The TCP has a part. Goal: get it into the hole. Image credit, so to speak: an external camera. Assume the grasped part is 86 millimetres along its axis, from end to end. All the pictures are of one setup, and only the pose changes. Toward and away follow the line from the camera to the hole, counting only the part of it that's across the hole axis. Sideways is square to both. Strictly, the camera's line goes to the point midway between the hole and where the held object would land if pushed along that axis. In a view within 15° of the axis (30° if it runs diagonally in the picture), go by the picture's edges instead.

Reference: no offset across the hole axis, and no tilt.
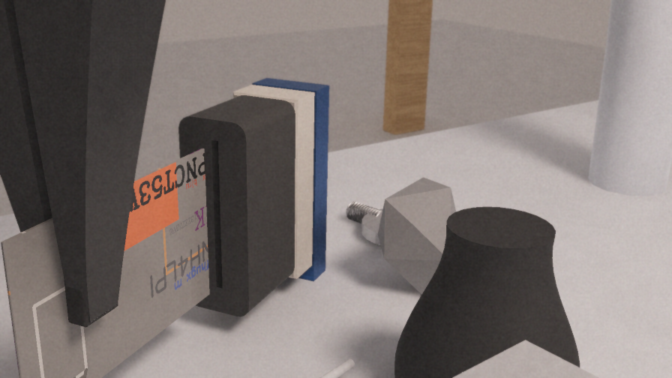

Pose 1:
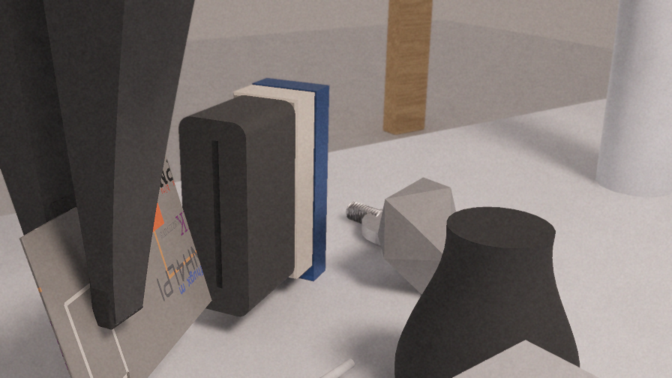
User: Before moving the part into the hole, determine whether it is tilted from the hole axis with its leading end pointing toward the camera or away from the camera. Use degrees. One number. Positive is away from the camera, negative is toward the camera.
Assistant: 13

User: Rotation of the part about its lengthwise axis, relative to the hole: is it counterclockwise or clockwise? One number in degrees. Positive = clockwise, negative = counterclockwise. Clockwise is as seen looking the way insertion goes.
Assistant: -17

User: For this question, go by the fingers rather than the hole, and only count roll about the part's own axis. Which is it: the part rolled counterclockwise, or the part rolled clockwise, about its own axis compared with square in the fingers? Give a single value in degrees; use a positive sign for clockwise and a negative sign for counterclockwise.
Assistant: -18

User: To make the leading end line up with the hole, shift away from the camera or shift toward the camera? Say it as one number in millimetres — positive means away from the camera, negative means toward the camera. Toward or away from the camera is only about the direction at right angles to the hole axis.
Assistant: -7.1

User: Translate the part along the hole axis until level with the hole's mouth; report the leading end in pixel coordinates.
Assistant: x=201, y=221

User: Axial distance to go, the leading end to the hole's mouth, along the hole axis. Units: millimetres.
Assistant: 8.3 mm
